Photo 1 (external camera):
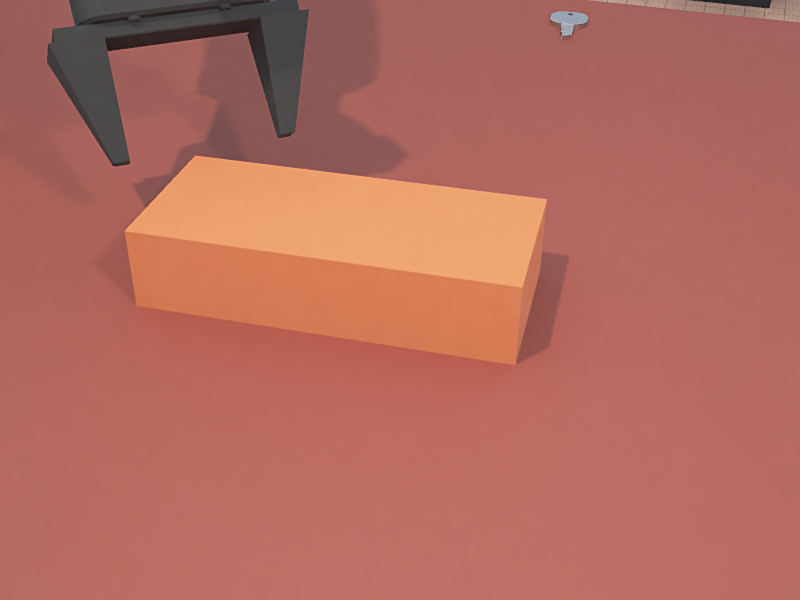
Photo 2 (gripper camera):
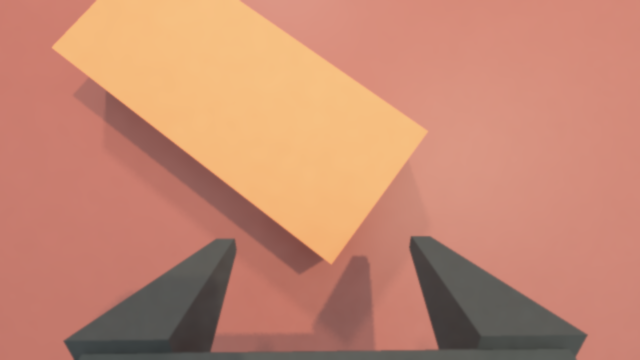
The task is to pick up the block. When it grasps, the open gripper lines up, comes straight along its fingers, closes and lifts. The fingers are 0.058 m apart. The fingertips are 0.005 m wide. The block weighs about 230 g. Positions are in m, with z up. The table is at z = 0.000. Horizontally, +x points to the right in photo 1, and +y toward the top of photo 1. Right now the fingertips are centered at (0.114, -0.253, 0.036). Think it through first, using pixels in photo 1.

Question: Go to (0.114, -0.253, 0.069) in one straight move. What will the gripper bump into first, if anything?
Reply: Path of the gripper's tip: (206, 150) to (197, 68)
Height above the table: 0.036 m to 0.069 m
Nothing is in the way.
Answer: Nothing
